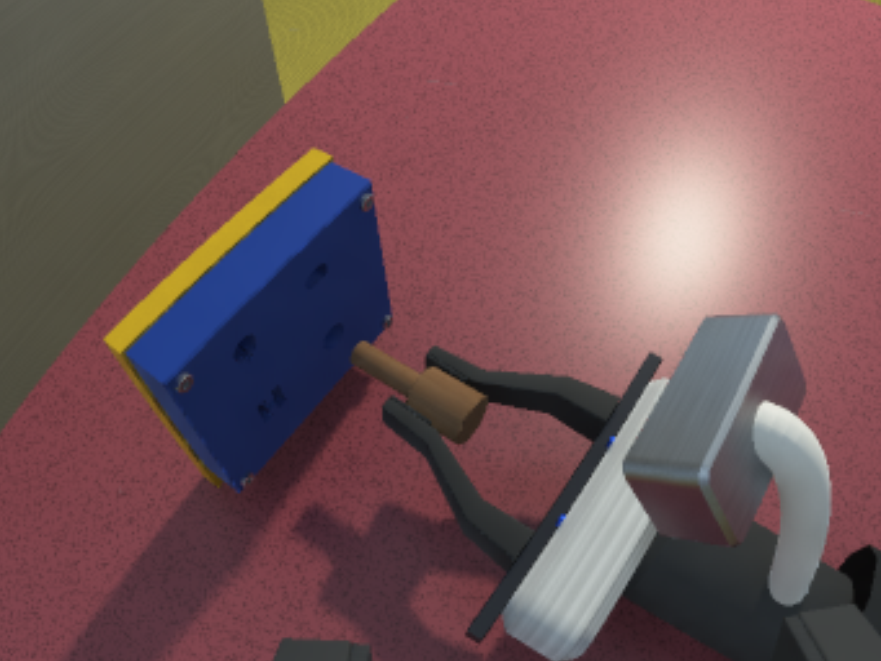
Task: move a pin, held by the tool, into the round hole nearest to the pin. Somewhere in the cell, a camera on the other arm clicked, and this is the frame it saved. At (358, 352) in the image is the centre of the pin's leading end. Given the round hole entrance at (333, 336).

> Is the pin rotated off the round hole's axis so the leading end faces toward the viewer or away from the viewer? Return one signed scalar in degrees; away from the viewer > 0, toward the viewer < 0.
0.1
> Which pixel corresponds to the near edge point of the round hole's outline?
(327, 332)
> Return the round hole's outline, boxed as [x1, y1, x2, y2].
[323, 323, 343, 350]
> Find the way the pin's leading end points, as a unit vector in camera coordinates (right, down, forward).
[-0.83, -0.45, 0.34]
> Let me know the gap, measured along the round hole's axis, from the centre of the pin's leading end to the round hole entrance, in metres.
0.013 m
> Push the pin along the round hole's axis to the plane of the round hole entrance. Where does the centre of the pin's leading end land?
(333, 337)
